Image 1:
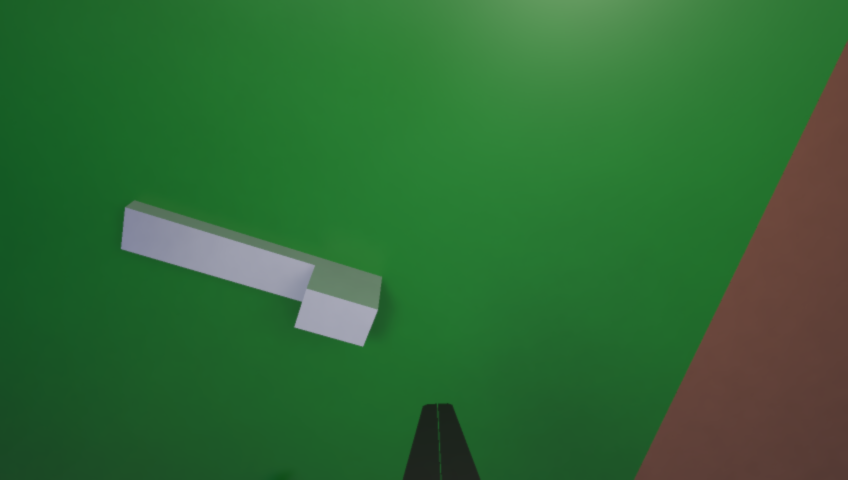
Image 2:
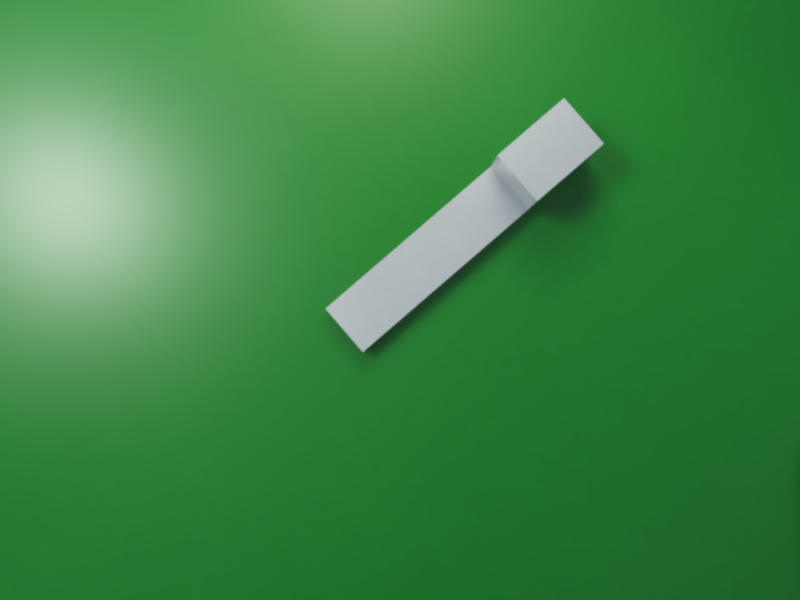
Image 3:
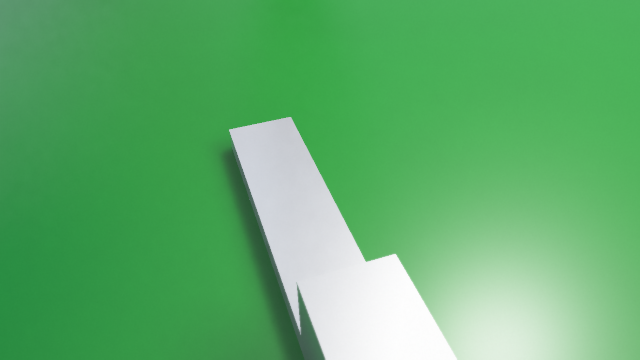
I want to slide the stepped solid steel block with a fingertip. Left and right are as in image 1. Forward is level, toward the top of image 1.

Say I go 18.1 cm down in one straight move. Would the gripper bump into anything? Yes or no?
No
